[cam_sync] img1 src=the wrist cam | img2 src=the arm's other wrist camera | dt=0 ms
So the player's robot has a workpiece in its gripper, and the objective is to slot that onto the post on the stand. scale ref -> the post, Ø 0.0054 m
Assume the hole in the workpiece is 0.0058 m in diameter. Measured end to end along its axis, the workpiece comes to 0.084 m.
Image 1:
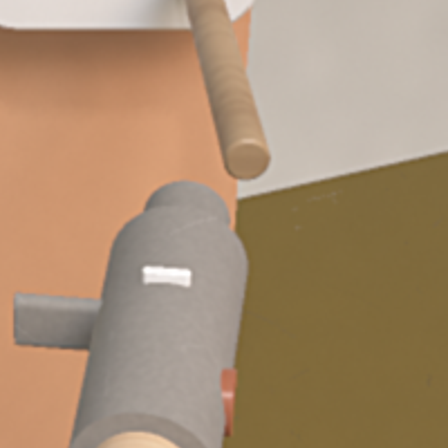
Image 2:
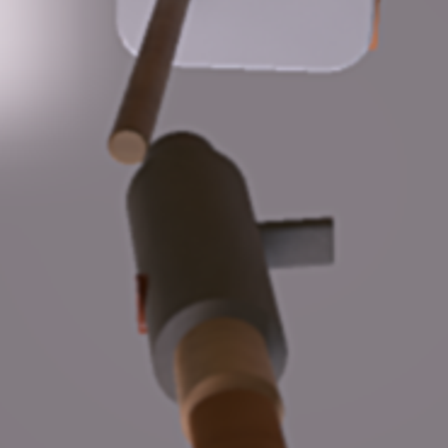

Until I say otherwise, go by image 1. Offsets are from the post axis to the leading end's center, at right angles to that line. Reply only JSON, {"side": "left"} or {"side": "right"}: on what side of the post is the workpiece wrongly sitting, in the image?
{"side": "left"}

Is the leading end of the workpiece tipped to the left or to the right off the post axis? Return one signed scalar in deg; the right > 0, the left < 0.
10

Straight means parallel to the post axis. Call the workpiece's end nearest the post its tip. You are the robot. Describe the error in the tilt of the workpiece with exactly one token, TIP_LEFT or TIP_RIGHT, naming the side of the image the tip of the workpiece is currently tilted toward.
TIP_RIGHT
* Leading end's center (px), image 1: [186, 217]
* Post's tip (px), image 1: [247, 161]
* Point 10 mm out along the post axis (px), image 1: [259, 204]
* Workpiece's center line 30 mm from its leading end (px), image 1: [157, 377]
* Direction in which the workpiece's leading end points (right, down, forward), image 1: [0.14, -0.52, 0.84]
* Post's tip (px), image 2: [127, 147]
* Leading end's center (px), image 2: [180, 165]
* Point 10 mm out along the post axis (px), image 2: [117, 181]
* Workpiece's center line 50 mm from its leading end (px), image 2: [227, 389]
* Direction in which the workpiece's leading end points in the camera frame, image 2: [-0.14, -0.43, 0.89]
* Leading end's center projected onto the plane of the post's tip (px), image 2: [187, 135]
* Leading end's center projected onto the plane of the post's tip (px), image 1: [178, 177]

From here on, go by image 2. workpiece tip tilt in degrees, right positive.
-10

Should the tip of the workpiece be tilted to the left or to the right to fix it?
The tip should be tilted to the right.
